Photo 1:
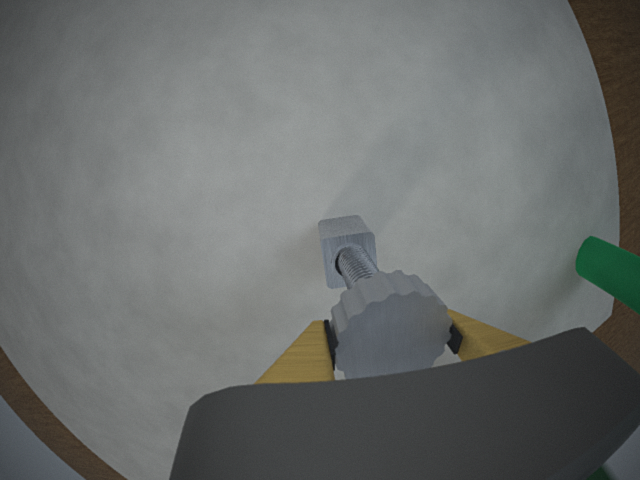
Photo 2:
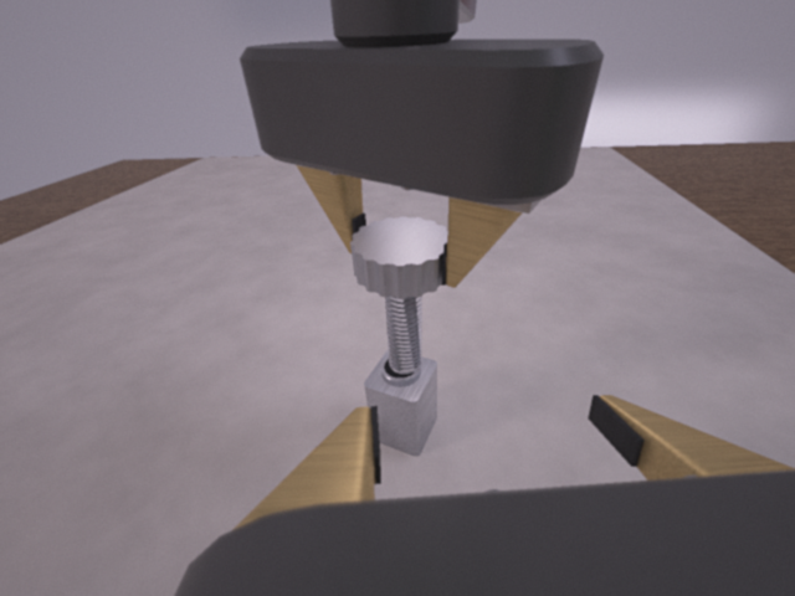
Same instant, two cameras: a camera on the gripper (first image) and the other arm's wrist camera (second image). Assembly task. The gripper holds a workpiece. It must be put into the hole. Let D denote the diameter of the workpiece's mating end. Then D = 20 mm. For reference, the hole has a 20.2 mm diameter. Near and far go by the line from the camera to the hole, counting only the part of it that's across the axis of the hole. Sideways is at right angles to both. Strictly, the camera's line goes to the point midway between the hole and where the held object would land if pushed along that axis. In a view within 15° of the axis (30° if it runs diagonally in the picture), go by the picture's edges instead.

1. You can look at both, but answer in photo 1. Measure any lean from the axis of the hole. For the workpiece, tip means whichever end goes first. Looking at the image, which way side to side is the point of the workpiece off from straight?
Left
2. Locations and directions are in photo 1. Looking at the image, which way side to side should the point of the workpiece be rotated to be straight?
Right
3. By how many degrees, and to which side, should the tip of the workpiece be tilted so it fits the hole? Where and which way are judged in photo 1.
2.2° to the right
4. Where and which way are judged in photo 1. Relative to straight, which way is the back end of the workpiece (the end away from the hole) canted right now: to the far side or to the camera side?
Far side
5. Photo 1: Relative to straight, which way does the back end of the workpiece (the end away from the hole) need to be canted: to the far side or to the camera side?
Camera side
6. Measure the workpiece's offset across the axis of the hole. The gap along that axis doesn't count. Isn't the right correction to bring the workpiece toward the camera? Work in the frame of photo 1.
No
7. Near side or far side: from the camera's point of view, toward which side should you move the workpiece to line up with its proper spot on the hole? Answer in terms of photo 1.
Far side
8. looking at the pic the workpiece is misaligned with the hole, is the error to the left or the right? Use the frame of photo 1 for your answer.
to the right
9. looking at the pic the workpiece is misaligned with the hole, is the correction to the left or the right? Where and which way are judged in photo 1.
to the left
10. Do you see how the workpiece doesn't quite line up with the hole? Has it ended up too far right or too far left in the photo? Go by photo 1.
It's ended up too far right.
